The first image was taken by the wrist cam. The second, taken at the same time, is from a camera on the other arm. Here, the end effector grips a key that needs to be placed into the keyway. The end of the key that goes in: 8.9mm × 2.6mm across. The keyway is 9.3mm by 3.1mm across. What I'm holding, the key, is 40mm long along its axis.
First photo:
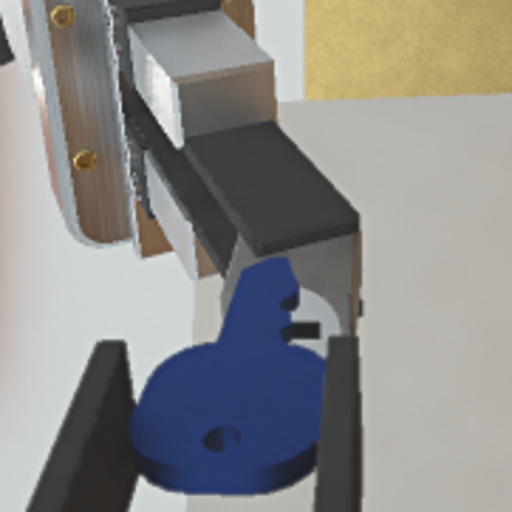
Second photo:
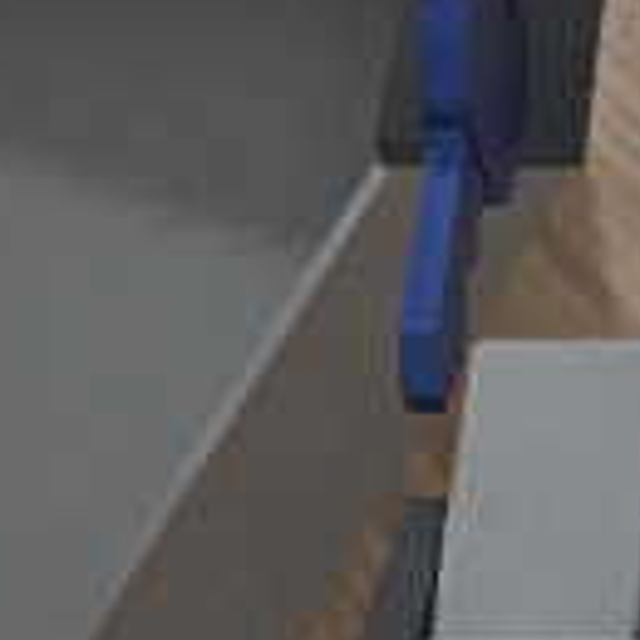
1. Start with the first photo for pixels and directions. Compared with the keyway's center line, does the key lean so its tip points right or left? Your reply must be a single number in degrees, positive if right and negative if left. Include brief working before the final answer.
Tip at (279, 266)
30 mm back along its center line: (235, 413)
If it were straight, that would be at (244, 413)
The difference has a component of 9.5 px left
At about 9.17 px/mm, that's 9.5 / 9.17 = 1.0 mm
Its rear end leans asin(1.0 / 30) = 2° that way, so its tip points right
=> +2
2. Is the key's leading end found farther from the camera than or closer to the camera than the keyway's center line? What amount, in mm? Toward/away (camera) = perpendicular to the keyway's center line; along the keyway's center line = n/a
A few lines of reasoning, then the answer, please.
The first photo: tip at (279, 266), keyway at (287, 330)
The second photo: tip at (424, 404), keyway at (584, 409)
Let g be the gap along the axis, d the offset away from the first photo's camera, and s the offset to the right in the first photo
s ≈ -3.0 mm
In the first photo it looks -8.1 mm out along the axis: 0.59 g + 0.81 d + 0.01 s = -8.1
In the second photo it looks -0.5 mm out along the axis: 0.87 g + 0.2 d - 0.46 s = -0.5
Solving: g = 0.2 mm, d = -10.1 mm
=> Closer, 10.1 mm
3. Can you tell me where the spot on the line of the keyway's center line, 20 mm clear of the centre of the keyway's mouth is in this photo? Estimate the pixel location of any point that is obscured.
(268, 427)
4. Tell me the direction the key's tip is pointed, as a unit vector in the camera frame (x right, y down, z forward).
[0.06, -0.39, 0.92]
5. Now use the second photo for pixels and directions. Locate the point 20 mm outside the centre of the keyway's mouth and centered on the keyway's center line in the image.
(608, 170)
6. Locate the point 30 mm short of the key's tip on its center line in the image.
(476, 52)
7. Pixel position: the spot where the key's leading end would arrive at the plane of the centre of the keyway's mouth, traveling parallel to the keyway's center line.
(423, 406)
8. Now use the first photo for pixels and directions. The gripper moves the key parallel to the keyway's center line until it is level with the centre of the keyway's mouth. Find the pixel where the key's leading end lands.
(279, 265)
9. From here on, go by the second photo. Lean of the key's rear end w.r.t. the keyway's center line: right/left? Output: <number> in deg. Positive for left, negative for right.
0
